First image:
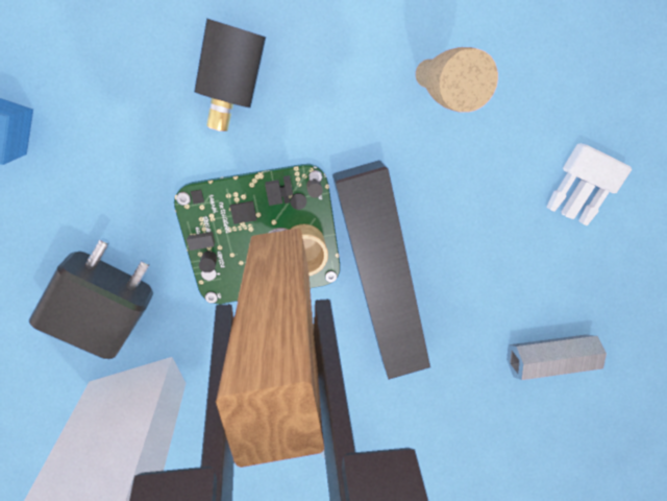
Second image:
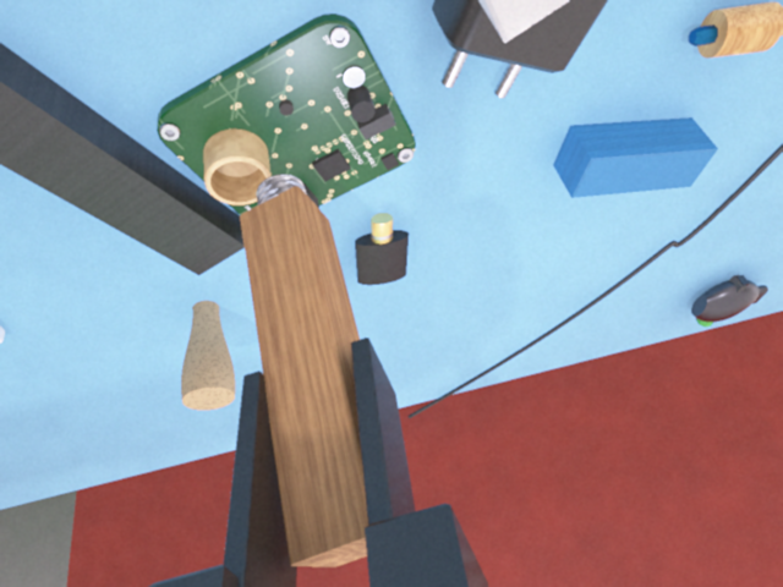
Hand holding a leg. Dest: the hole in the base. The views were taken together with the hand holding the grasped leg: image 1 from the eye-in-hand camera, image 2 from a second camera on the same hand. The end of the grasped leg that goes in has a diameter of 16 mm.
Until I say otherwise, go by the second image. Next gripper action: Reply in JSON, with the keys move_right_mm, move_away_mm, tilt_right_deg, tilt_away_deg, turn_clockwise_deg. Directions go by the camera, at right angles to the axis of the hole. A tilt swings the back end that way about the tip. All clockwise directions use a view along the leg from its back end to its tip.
{"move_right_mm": -12.6, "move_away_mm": -2.8, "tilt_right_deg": -2, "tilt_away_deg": -1, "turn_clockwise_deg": 0}
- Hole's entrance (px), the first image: [305, 256]
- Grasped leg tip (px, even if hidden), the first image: [280, 244]
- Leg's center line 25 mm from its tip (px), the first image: [279, 268]
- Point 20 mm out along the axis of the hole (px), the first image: [308, 276]
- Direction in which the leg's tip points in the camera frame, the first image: [-0.08, -0.38, 0.92]
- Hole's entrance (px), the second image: [238, 182]
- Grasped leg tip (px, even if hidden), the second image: [280, 191]
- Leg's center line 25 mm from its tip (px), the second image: [292, 251]
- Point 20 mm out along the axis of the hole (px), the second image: [242, 229]
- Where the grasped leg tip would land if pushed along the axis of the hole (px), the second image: [279, 186]
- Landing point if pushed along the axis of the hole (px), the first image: [280, 242]
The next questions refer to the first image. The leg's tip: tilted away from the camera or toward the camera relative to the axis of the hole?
Away
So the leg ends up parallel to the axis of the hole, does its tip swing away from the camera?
No
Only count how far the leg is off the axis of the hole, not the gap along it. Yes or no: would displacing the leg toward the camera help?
No
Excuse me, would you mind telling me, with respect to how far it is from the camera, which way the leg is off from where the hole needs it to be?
Too near the camera
